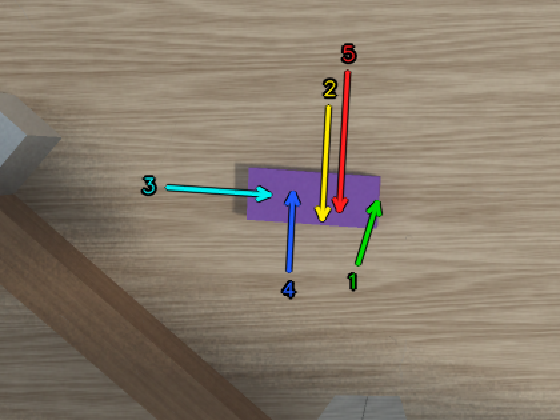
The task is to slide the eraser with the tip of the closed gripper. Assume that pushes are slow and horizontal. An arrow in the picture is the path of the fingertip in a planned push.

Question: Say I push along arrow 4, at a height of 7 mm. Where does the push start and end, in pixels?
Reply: From (289, 270) to (293, 193)

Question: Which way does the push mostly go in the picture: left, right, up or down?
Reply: up

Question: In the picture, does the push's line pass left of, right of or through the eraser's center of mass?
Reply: Left of it

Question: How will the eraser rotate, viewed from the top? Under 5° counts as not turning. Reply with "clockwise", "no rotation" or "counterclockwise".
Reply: clockwise
